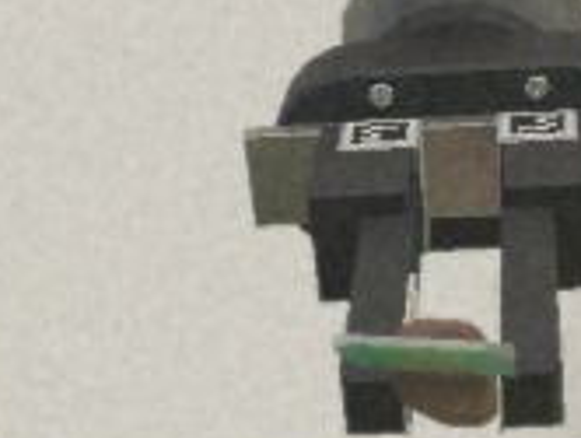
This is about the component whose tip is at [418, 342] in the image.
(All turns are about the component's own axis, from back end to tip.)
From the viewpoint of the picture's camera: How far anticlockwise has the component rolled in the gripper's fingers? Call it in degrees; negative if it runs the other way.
-6
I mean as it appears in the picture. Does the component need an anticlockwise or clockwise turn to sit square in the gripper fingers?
Anticlockwise
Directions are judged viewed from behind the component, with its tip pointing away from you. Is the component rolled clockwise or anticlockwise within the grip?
Anticlockwise
